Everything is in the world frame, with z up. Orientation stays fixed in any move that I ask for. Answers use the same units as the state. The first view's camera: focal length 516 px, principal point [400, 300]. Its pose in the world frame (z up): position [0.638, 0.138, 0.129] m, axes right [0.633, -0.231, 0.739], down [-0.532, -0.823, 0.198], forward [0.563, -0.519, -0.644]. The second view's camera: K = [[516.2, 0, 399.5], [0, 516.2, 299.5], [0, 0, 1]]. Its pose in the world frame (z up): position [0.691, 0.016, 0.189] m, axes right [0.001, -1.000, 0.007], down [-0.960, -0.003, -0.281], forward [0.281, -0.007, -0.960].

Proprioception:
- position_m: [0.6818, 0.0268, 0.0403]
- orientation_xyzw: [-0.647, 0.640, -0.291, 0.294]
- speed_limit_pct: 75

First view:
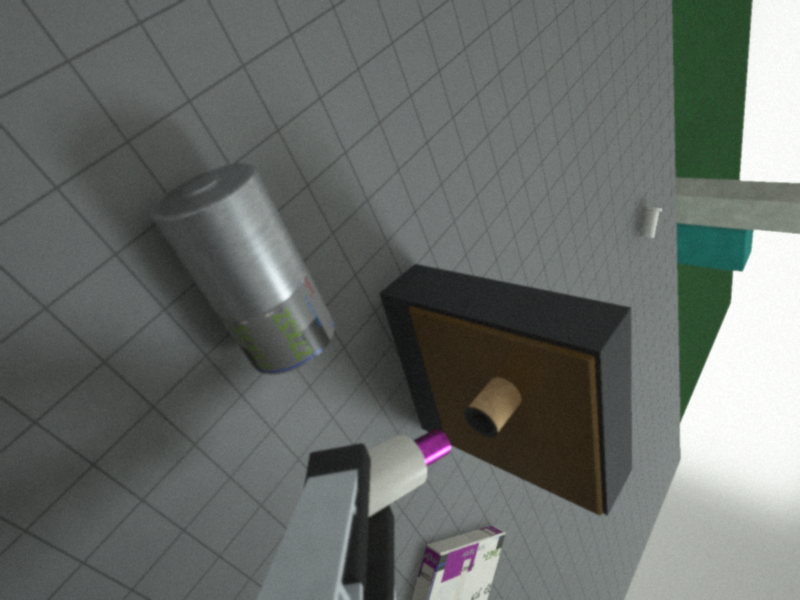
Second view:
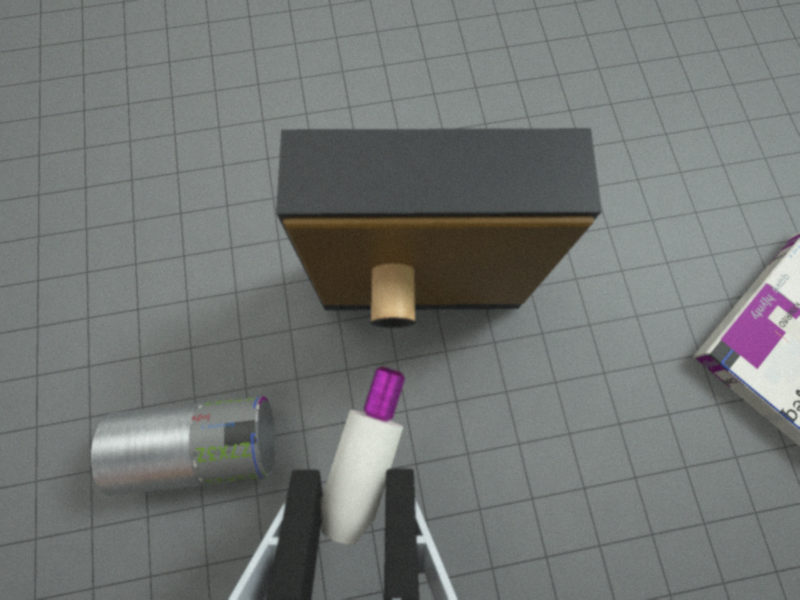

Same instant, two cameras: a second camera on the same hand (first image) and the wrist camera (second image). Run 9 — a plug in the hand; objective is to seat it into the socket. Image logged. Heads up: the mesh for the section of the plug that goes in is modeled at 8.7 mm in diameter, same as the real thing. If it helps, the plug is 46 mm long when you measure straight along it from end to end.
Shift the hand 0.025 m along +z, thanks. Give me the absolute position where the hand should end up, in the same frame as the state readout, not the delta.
[0.6818, 0.0268, 0.0653]
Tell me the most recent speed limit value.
75%
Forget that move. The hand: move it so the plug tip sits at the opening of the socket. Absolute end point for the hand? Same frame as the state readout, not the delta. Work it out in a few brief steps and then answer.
Now at [0.6818, 0.0268, 0.0403]
Move by [0.0119, -0.0003, 0.0059]
x: 0.6818 + 0.0119 = 0.6937
y: 0.0268 - 0.0003 = 0.0265
z: 0.0403 + 0.0059 = 0.0462
So: [0.6937, 0.0265, 0.0462]
